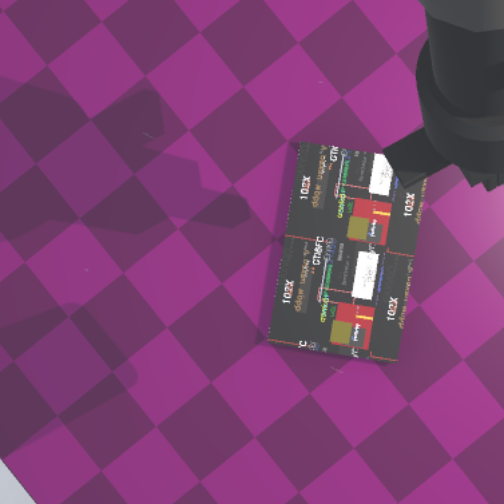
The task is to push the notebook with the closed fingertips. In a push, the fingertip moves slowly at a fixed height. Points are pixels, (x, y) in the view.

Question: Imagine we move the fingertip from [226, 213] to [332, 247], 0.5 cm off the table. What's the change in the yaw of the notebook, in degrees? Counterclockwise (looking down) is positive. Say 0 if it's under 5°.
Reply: 0
